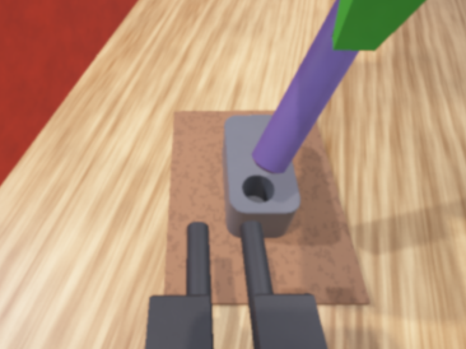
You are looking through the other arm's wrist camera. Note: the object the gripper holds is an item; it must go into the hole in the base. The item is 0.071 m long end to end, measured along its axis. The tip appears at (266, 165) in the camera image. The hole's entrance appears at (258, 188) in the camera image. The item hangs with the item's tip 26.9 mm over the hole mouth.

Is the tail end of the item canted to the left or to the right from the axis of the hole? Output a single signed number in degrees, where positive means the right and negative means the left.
14

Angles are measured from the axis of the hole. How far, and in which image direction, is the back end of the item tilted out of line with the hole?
14° to the right

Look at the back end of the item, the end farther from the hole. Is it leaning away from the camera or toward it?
Away

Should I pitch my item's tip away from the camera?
Yes.

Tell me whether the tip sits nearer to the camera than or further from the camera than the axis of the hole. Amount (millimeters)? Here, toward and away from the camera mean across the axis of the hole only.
Nearer, 5 mm

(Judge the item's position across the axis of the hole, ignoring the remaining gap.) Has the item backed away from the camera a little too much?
No
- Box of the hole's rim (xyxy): [242, 175, 274, 202]
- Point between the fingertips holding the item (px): (349, 17)
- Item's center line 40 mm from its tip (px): (318, 75)
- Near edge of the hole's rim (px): (254, 202)
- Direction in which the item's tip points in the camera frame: [-0.37, 0.82, 0.44]
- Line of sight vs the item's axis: 67°
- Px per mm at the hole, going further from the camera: 1.8
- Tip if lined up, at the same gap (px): (266, 155)
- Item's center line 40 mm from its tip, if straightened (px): (286, 92)
